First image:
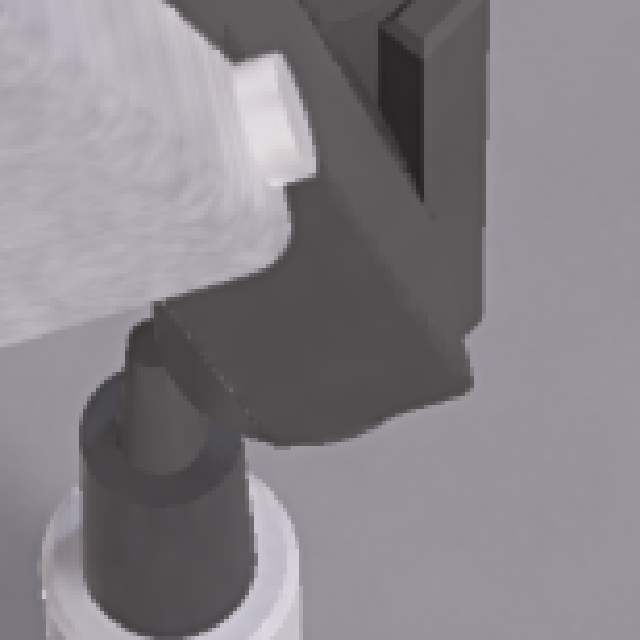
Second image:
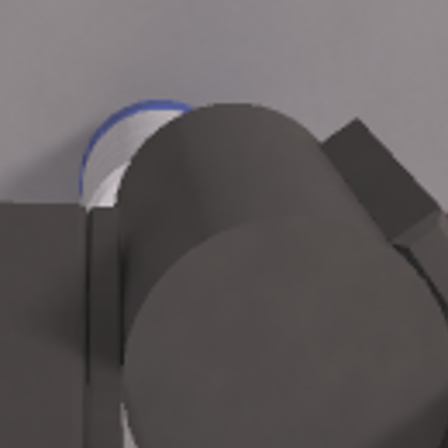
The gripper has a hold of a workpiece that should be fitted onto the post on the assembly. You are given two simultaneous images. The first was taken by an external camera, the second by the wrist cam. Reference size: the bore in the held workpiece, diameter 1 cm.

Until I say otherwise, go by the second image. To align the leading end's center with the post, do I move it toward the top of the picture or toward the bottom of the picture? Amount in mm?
down, 6.5 mm
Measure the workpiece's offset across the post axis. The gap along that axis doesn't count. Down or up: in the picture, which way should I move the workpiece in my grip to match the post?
down
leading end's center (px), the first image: [301, 314]
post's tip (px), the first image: [154, 343]
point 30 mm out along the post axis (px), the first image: [133, 35]
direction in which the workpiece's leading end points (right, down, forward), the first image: [0.00, 0.41, 0.91]
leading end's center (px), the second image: [230, 219]
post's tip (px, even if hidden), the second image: [184, 312]
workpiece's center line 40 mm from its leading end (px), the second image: [288, 381]
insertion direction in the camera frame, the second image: [0.02, -0.25, 0.97]
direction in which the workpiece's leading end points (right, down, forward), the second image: [0.02, -0.25, 0.97]
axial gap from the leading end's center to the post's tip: 4.8 mm
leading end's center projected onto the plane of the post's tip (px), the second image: [225, 206]
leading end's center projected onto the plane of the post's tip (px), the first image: [302, 360]
